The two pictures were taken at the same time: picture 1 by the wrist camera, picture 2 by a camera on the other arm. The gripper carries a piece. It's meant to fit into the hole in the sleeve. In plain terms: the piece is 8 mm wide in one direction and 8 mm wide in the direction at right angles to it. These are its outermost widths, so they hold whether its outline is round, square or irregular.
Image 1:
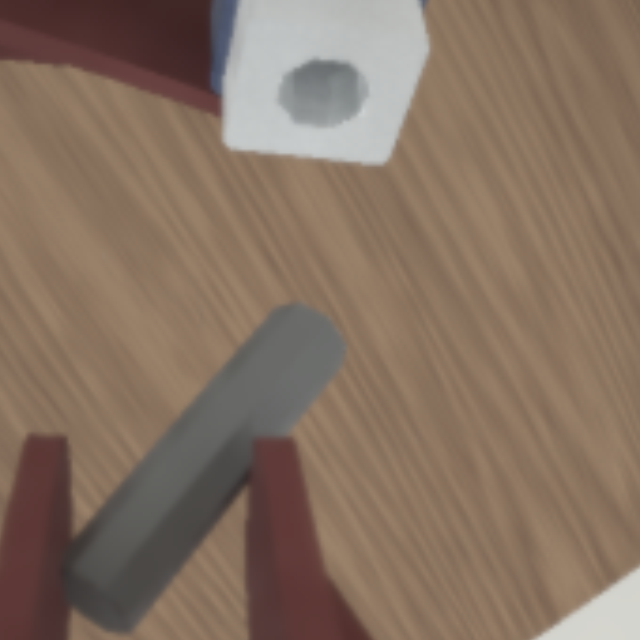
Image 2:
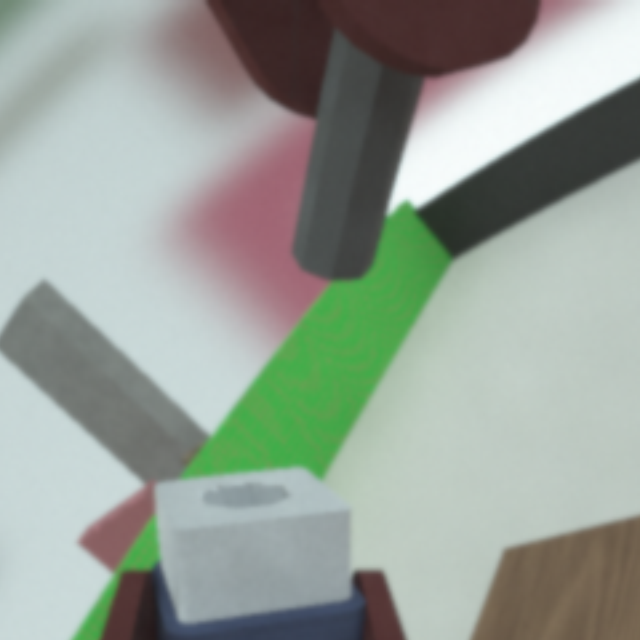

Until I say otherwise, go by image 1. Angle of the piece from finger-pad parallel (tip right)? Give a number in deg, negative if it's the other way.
35
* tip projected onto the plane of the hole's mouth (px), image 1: [297, 157]
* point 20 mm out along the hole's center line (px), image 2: [239, 308]
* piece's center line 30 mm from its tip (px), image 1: [123, 559]
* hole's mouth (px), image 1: [323, 94]
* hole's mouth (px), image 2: [245, 494]
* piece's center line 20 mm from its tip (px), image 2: [373, 85]
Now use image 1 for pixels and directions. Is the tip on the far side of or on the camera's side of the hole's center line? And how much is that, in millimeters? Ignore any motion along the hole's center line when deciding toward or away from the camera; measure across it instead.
far side, 9.0 mm
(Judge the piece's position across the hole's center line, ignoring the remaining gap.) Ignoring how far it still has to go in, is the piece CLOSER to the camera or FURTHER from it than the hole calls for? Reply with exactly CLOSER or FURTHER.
FURTHER
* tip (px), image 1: [310, 334]
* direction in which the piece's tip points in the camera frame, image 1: [0.53, -0.72, 0.45]
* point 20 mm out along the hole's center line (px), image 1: [337, 233]
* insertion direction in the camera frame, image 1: [-0.04, -0.91, 0.42]
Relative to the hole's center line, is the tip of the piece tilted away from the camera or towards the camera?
away
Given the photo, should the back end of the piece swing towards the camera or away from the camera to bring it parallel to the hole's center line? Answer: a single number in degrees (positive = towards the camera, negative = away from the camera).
-11
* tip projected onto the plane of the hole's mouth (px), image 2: [332, 487]
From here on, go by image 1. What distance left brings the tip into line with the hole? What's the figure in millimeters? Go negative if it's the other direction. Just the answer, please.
-3.3
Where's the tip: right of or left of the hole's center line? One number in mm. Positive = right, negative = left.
-3.3
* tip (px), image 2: [331, 261]
